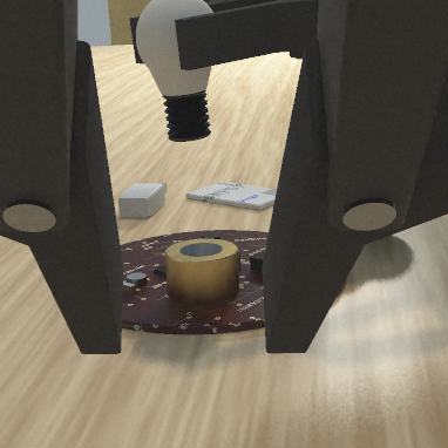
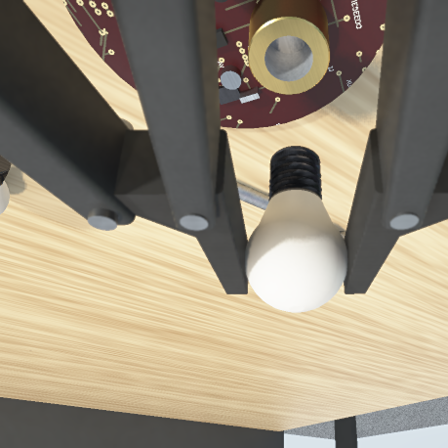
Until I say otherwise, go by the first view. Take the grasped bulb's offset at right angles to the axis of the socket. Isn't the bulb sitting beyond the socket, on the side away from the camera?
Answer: No

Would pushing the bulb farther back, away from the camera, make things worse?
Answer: No

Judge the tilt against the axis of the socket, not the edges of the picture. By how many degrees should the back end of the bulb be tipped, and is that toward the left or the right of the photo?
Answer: 3.7°, toward the right.

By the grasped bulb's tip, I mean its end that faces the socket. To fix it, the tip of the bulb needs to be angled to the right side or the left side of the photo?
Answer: It needs to be angled to the left side.

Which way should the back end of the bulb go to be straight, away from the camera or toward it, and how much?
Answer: Away from the camera, 2.1 degrees.

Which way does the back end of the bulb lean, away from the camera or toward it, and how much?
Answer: Toward the camera, 2.1 degrees.

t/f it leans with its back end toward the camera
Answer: true

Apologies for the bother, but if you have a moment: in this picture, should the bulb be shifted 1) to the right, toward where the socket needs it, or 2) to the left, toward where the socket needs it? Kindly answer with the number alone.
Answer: 1

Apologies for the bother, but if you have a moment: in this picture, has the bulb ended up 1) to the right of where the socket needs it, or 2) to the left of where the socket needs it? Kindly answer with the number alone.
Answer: 2

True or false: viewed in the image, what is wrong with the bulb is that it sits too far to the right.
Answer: False
